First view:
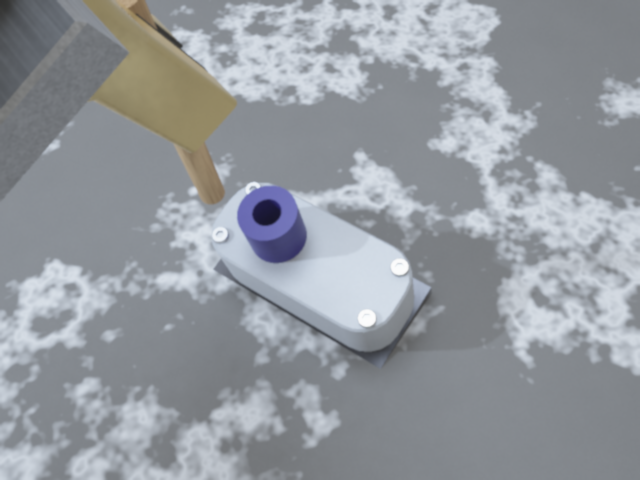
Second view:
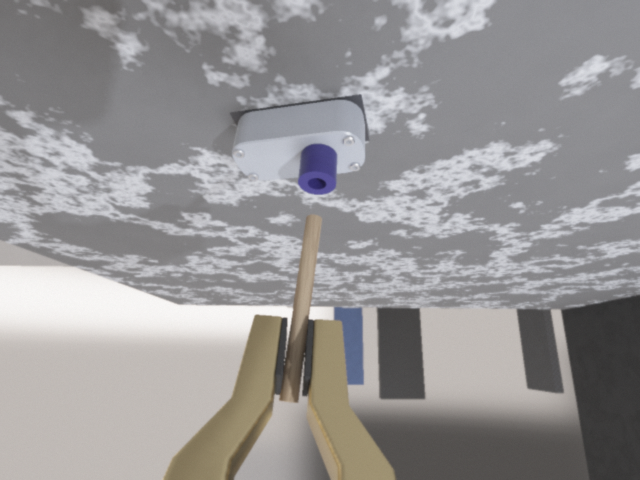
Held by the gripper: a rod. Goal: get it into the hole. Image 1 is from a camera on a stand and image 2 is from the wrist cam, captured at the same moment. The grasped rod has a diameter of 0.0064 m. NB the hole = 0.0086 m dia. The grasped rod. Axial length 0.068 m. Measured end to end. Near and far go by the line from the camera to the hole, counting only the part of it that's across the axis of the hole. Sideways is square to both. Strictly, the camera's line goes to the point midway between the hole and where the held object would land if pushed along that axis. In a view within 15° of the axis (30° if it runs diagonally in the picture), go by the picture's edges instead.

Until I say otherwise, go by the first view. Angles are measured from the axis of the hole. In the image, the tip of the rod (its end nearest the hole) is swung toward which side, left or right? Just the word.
left
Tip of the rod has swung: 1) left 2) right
1
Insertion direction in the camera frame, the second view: [0.05, -0.88, 0.47]
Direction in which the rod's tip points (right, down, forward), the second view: [0.11, -0.90, 0.43]
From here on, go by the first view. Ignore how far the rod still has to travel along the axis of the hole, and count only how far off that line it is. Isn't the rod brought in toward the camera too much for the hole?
Yes
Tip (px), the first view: [212, 193]
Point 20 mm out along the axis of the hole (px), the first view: [249, 177]
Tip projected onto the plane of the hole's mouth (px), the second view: [318, 169]
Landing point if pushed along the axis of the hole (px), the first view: [238, 236]
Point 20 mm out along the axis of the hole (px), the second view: [313, 221]
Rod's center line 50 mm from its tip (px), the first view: [153, 65]
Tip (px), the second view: [314, 218]
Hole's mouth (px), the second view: [317, 183]
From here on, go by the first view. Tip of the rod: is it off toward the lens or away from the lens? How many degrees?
Away from the lens, 2°
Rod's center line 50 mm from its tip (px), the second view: [296, 345]
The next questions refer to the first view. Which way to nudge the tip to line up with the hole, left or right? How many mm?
Right, 10.3 mm
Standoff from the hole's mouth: 25.1 mm
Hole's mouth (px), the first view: [266, 212]
